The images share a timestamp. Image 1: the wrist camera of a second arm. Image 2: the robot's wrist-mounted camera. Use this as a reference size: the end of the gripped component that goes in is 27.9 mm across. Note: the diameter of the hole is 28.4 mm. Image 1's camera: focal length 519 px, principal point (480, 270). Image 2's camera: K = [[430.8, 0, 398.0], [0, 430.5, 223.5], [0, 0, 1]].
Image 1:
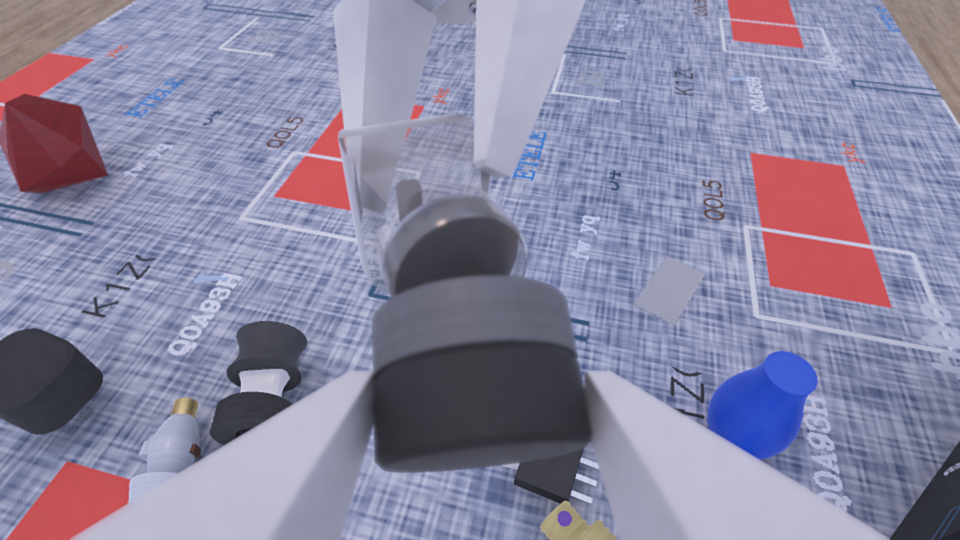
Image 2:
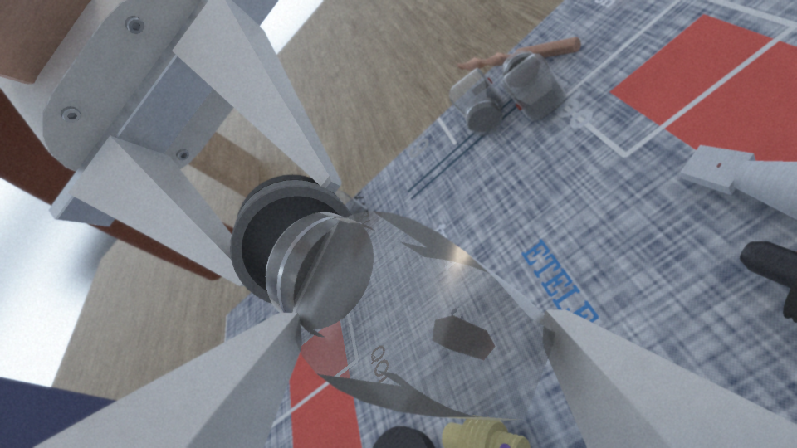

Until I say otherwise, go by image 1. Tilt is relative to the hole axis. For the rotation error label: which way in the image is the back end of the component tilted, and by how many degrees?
Left, 16°

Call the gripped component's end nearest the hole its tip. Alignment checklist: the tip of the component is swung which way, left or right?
right

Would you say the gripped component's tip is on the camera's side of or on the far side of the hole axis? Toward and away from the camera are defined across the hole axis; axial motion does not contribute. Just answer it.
Far side

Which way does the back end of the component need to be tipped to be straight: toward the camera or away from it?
The back end needs to be tipped toward the camera.

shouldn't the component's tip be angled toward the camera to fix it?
no

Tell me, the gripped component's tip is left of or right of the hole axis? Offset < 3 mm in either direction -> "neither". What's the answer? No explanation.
neither
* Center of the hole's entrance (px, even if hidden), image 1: (470, 315)
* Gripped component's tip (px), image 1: (463, 278)
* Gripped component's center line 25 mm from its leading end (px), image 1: (426, 215)
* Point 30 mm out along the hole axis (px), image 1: (455, 175)
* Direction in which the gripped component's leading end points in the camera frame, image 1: [0.35, 0.55, -0.75]
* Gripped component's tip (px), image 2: (313, 264)
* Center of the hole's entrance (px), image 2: (298, 248)
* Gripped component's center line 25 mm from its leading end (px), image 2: (383, 300)
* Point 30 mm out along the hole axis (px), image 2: (307, 290)
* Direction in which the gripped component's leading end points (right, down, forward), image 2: [-0.73, -0.24, 0.64]
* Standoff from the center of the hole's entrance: 9.0 mm
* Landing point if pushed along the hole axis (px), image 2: (309, 254)
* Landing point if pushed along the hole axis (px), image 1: (468, 322)
